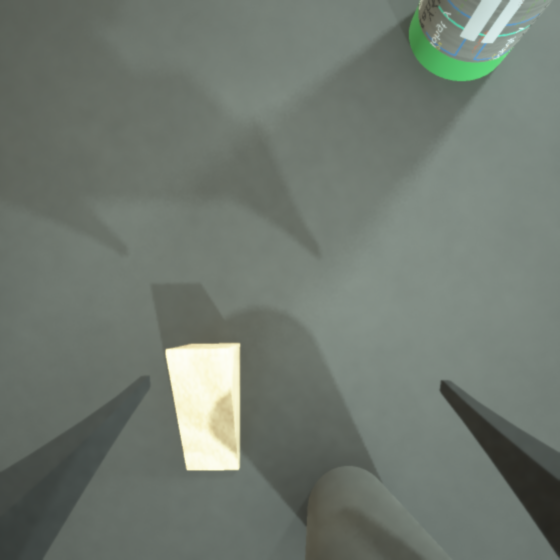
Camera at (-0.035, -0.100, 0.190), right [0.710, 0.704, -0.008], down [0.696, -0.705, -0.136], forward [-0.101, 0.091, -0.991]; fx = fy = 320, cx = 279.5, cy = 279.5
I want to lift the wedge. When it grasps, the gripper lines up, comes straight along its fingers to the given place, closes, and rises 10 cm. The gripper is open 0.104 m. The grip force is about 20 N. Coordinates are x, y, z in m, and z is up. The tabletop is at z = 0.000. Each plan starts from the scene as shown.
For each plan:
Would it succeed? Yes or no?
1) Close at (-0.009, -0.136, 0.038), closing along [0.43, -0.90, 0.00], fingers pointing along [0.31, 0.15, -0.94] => No
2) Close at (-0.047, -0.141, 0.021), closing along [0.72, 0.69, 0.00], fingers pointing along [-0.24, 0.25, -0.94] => Yes
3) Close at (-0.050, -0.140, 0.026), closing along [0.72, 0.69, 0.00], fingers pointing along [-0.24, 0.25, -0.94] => Yes
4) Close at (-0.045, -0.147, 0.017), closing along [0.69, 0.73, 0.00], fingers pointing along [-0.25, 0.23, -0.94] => Yes
